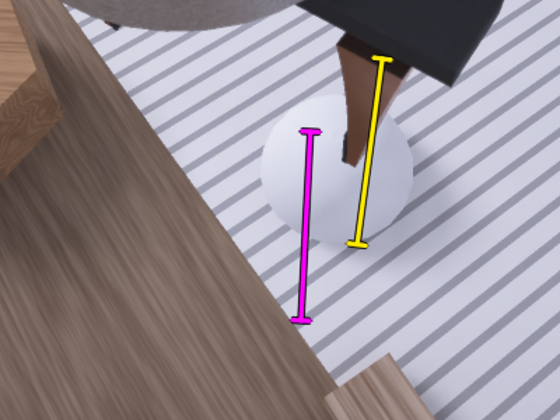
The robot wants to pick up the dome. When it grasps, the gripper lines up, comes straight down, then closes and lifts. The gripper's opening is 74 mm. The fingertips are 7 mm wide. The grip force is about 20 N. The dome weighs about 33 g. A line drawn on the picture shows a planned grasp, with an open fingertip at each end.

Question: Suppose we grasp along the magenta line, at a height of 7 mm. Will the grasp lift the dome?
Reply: No.
